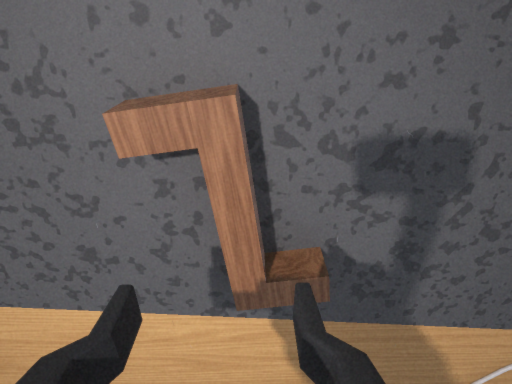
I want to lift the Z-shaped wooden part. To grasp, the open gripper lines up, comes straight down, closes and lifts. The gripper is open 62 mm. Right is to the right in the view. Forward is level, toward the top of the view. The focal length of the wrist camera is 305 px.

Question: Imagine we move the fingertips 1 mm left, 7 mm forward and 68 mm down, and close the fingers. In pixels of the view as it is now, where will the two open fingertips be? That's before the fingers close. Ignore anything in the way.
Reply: (172, 201) and (278, 200)

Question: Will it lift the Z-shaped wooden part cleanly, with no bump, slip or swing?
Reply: Yes

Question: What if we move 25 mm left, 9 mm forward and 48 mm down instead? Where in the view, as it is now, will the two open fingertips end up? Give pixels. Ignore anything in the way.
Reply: (116, 219) and (235, 218)

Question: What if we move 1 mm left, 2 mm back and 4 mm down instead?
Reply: (139, 299) and (288, 297)

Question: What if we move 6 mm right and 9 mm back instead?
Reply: (157, 319) and (307, 317)

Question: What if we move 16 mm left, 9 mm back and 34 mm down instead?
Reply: (131, 262) and (253, 261)

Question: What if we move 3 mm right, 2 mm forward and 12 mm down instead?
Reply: (152, 278) and (297, 277)

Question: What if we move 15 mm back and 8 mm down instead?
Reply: (150, 313) and (288, 311)

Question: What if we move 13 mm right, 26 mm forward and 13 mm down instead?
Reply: (170, 231) and (327, 229)

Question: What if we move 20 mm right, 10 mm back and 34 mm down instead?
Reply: (203, 264) and (324, 263)
